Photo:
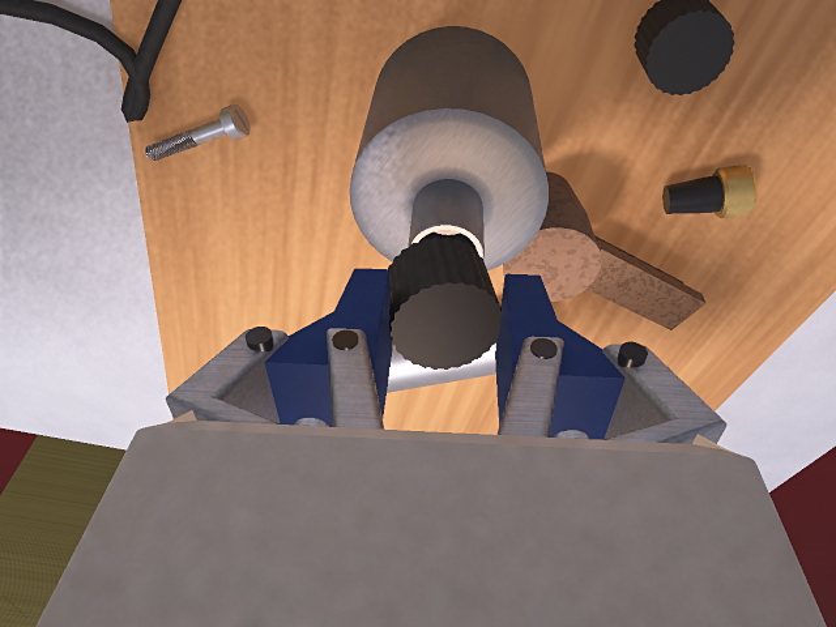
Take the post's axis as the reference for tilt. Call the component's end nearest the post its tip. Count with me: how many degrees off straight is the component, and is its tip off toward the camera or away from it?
6 degrees, away from the camera.

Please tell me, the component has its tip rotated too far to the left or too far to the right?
Too far to the left.

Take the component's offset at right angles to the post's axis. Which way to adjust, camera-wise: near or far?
Far.

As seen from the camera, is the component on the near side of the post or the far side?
near

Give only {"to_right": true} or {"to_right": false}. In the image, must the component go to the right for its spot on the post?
{"to_right": true}
